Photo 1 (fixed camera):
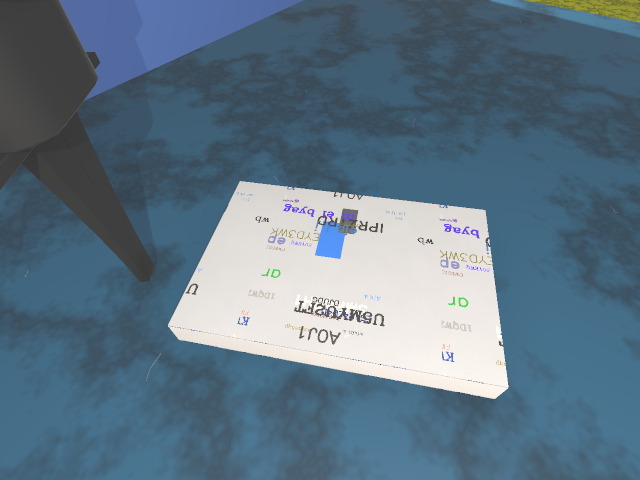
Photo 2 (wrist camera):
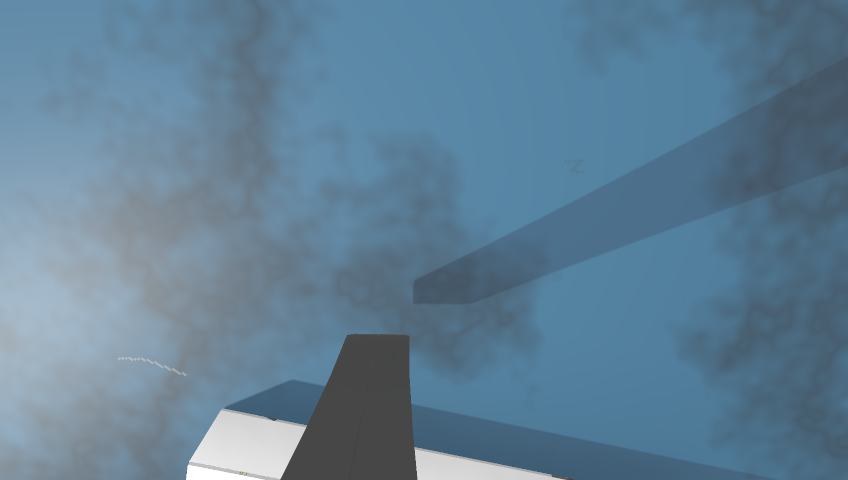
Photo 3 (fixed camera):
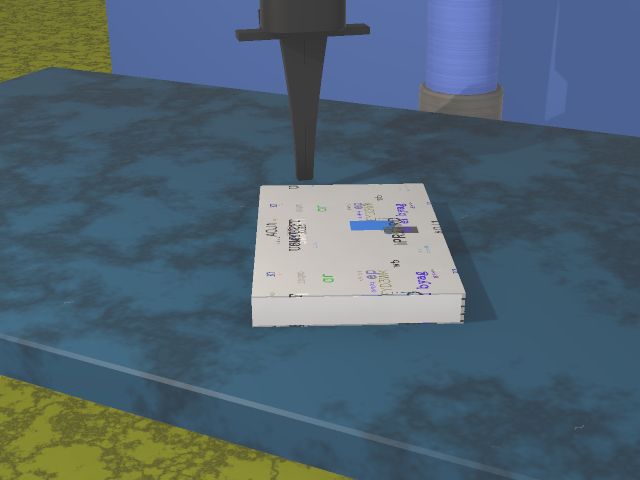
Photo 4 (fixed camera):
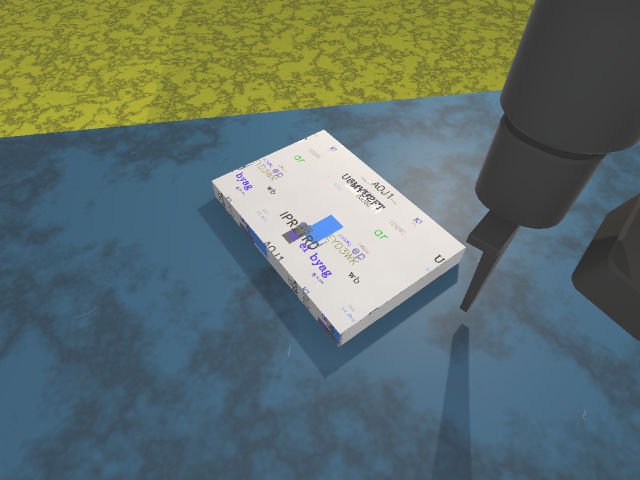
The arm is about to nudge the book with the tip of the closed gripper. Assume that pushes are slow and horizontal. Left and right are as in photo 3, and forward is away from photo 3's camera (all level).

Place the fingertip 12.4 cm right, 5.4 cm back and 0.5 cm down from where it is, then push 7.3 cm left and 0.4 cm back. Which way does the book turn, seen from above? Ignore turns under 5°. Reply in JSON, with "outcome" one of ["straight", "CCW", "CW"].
{"outcome": "CCW"}
